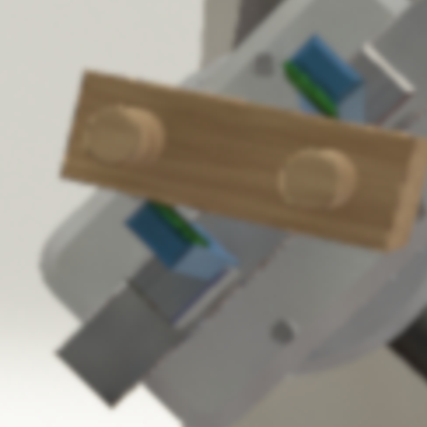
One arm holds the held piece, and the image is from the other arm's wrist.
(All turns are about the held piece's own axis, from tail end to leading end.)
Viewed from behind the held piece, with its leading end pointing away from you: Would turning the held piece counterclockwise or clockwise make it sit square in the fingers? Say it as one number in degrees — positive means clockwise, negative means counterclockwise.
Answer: -31
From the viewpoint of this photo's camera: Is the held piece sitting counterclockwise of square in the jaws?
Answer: yes
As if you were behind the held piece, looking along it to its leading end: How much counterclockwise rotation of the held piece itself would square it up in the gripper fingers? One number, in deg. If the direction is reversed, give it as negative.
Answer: 31
